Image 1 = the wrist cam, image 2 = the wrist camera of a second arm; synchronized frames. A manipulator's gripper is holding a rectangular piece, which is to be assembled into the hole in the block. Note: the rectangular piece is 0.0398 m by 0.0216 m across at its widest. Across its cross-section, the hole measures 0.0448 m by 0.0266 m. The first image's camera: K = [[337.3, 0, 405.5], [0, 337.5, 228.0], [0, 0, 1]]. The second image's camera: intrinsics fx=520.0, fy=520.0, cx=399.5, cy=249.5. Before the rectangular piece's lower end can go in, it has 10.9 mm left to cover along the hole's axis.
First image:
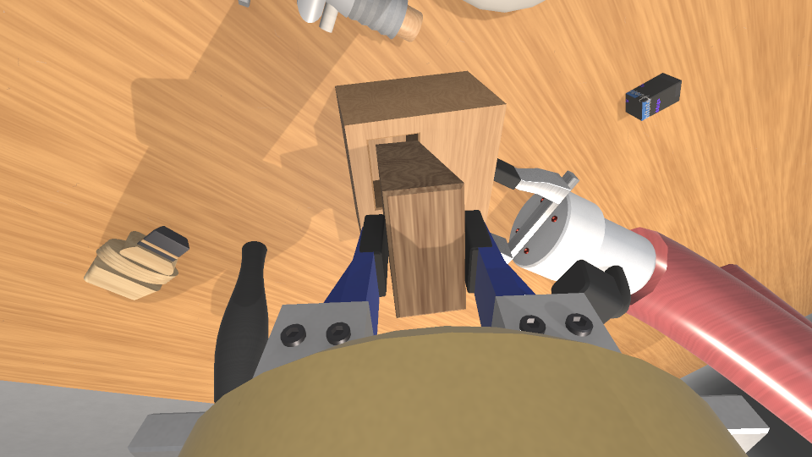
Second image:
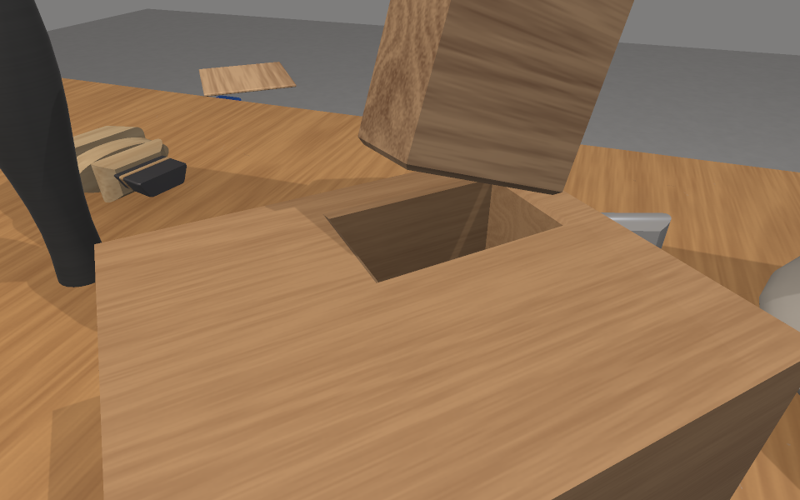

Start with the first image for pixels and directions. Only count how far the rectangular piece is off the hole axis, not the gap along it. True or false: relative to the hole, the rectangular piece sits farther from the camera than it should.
False

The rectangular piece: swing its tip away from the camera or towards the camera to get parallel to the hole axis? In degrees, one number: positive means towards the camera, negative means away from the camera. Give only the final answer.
21.5

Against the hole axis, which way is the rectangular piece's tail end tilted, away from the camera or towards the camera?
Towards

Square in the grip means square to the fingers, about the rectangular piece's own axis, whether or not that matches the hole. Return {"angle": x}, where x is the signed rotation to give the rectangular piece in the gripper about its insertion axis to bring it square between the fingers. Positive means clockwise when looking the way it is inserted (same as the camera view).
{"angle": 1.8}

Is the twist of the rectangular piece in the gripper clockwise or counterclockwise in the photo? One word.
counterclockwise

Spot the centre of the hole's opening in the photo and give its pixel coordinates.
(395, 174)

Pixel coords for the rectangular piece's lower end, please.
(399, 180)

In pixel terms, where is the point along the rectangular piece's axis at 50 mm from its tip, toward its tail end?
(410, 209)

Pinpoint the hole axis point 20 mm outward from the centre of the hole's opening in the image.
(404, 194)

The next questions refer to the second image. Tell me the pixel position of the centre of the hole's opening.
(445, 218)

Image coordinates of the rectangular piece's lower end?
(460, 170)

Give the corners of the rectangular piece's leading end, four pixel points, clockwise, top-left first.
(363, 144), (498, 170), (552, 195), (407, 169)

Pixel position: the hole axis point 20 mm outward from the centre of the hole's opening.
(449, 132)

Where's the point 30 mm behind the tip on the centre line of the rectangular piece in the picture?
(505, 21)

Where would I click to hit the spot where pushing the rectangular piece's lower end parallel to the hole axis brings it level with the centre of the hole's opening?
(457, 214)

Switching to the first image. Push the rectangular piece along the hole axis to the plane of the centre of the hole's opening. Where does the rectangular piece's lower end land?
(395, 169)

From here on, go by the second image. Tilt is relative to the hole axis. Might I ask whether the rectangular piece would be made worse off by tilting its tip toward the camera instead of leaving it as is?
Yes

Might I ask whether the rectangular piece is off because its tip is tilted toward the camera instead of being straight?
Yes

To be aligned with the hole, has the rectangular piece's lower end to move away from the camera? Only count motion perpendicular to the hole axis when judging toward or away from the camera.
No

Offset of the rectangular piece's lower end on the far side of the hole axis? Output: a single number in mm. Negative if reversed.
1.9

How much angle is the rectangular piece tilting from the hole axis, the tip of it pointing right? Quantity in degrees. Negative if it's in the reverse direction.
-13.5

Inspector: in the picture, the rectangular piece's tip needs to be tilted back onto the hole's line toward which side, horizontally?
Right
